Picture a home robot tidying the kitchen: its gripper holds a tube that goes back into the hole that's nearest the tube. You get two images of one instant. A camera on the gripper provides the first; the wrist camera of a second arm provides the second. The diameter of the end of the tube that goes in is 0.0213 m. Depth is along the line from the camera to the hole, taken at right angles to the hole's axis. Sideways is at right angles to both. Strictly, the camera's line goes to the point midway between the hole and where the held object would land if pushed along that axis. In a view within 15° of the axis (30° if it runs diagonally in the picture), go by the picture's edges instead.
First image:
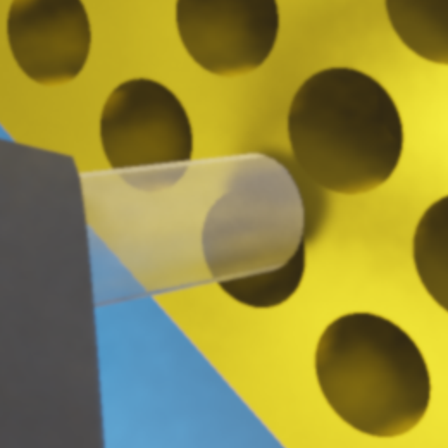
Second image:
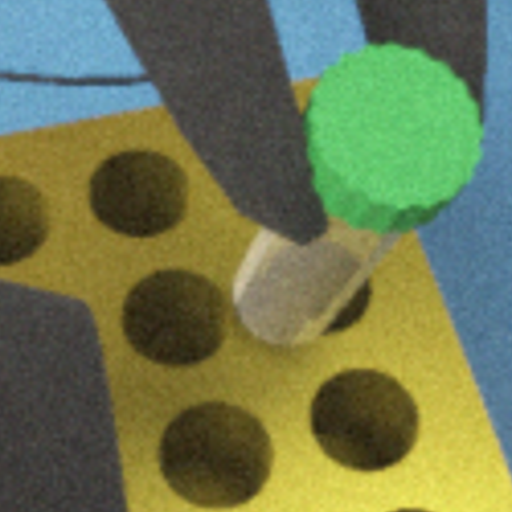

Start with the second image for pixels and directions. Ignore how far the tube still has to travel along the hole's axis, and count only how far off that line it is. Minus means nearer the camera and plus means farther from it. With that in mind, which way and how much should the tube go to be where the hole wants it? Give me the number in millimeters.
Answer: +7 mm

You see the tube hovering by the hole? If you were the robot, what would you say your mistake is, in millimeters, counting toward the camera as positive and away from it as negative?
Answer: +7 mm

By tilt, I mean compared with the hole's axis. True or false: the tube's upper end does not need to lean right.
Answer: true

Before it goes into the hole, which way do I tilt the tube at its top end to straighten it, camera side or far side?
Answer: Far side

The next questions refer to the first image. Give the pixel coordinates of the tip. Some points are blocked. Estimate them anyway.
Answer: (260, 212)

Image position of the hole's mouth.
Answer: (252, 248)

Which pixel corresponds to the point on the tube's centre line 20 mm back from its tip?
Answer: (185, 224)

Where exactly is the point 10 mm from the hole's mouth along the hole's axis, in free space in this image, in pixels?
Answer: (223, 262)

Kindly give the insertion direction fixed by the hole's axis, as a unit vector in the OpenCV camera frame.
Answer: [0.60, -0.10, 0.80]

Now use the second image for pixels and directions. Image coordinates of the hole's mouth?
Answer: (318, 286)

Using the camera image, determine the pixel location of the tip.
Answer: (283, 297)

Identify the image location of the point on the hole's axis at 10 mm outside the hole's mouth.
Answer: (326, 263)

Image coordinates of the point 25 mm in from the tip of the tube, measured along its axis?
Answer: (311, 256)

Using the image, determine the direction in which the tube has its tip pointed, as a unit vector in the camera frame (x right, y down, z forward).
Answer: [-0.09, 0.35, 0.93]

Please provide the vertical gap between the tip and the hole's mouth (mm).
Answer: 3 mm

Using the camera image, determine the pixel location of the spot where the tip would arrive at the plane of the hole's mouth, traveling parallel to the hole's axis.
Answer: (281, 303)

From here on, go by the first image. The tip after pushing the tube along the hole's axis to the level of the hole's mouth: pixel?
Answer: (269, 208)

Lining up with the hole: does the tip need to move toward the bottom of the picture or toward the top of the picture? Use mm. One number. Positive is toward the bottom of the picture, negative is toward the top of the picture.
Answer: 6

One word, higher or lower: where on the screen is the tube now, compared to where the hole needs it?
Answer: higher

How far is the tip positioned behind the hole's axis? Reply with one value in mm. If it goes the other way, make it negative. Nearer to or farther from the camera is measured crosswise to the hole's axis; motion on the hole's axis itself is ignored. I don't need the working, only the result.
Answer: -7
